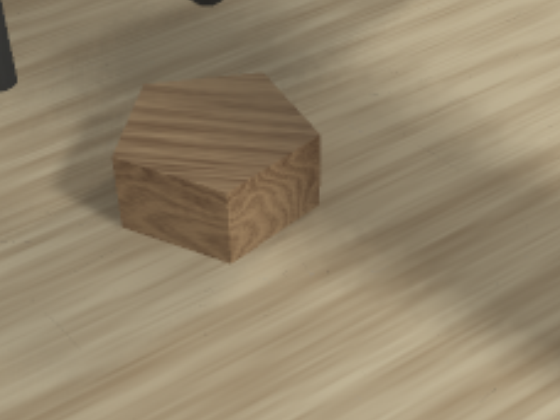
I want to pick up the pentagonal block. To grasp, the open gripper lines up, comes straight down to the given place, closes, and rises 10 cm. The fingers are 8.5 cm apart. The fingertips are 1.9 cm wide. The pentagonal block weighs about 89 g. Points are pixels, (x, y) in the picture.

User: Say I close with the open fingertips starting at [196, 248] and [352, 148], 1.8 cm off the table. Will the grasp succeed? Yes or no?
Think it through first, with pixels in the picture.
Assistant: Way in: clear.
The fingers overlap it by 1.7 cm from their tips.
Width at the pads: 4.7 cm
Once gripped, the pads press on it about 25° from head-on.
Weight: about 89 g
Center of mass: [215, 161], 3.2 cm horizontally from the middle of where it's gripped
The pads can hold that.
Answer: Yes
